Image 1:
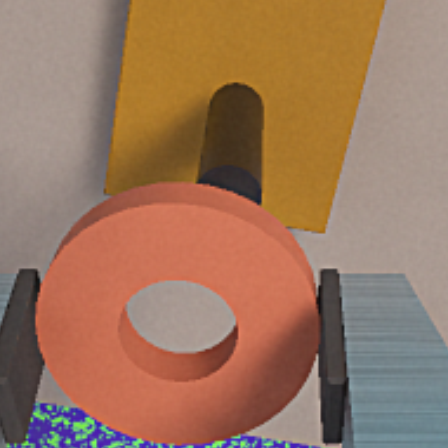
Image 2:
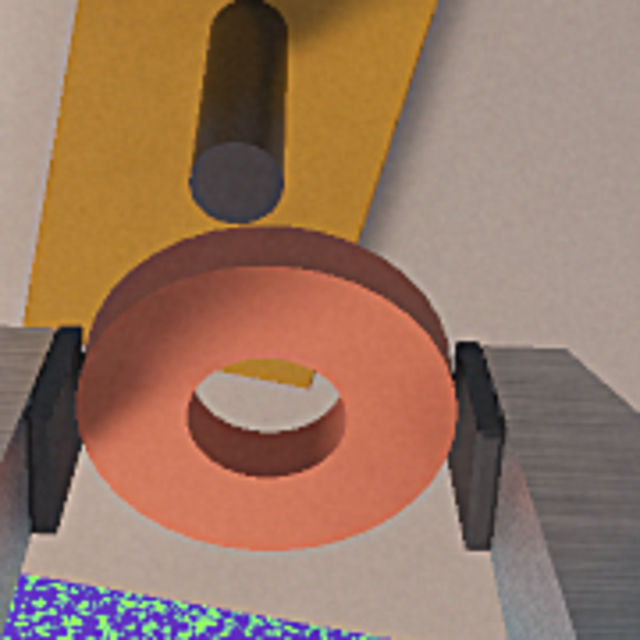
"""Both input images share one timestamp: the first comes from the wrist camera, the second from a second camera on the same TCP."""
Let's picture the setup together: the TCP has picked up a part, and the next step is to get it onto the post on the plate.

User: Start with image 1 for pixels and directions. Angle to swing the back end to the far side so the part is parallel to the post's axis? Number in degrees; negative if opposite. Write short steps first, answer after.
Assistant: If it were straight, the part would be seen about 33° from end-on
It's seen about 31° from end-on
Its back end leans 33 - 31 = 2° to the near side, so its leading end points to the far side
Answer: 2

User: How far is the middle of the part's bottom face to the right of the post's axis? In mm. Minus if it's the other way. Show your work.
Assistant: Leading end at [182, 305], post at [228, 196]
Gap along the axis ≈ 29.9 mm
Pushed straight on, it lands at [200, 192]
Its miss has a component of 28.5 px left
Scale that way ≈ 7.03 px/mm
Offset = 28.5 / 7.03 = 4.1 mm
Answer: -4.1
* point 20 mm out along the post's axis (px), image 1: [222, 266]
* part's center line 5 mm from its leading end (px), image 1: [178, 328]
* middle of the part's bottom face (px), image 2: [268, 374]
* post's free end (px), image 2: [236, 184]
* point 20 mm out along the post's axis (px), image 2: [226, 298]
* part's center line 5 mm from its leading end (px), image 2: [266, 414]
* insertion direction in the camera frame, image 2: [0.01, -0.59, 0.81]
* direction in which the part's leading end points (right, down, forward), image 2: [0.01, -0.61, 0.79]
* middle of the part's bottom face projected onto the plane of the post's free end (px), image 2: [275, 191]
